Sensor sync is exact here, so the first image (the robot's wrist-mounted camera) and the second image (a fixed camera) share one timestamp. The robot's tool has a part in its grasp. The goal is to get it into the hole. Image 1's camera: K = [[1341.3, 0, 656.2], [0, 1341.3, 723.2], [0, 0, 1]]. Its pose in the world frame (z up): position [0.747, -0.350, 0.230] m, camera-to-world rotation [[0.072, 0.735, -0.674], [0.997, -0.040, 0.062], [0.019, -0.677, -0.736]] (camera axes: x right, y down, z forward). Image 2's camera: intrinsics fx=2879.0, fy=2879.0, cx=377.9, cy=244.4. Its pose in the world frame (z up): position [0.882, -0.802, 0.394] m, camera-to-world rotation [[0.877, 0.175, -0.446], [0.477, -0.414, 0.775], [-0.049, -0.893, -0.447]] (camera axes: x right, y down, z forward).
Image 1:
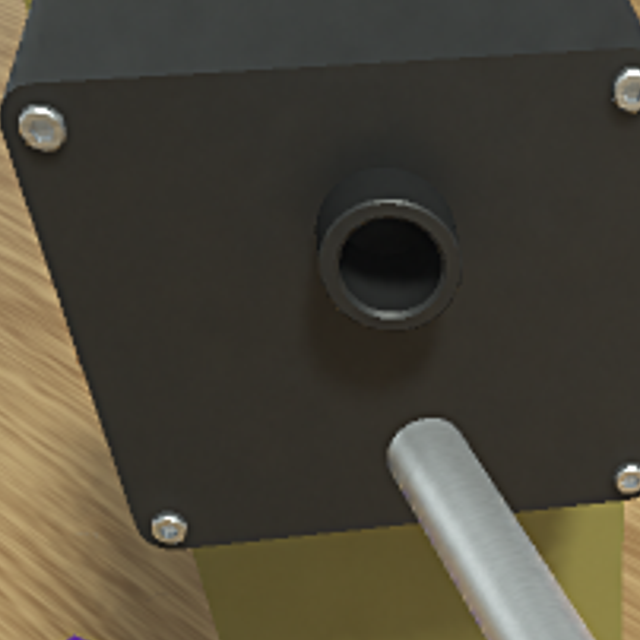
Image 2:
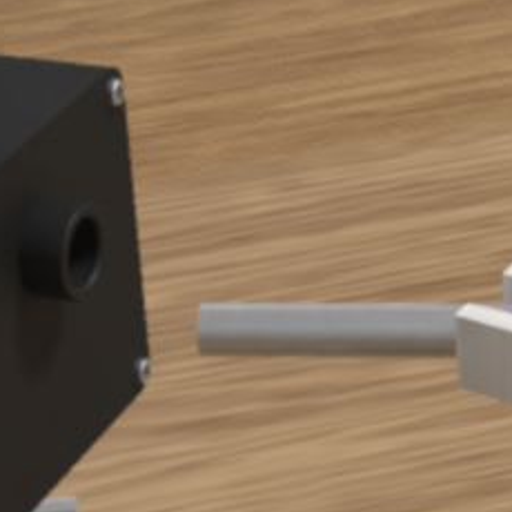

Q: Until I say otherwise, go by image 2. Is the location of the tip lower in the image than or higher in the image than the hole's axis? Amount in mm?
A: Lower, 12.2 mm

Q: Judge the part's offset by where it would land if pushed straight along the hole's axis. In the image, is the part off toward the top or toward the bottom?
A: Bottom

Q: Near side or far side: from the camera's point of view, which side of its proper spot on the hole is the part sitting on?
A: Far side

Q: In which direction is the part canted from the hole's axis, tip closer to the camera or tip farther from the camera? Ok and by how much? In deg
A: Closer, 12 degrees
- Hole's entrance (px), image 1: (391, 269)
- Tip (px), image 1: (425, 453)
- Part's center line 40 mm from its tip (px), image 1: (533, 628)
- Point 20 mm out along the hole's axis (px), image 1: (401, 343)
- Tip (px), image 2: (201, 329)
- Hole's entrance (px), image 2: (85, 253)
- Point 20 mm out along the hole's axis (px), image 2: (174, 265)
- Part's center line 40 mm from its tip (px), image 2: (395, 330)
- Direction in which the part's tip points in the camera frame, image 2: [-0.99, 0.00, 0.13]
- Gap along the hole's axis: 24.4 mm
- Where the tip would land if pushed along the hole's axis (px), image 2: (95, 314)
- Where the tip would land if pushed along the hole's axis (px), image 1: (412, 358)
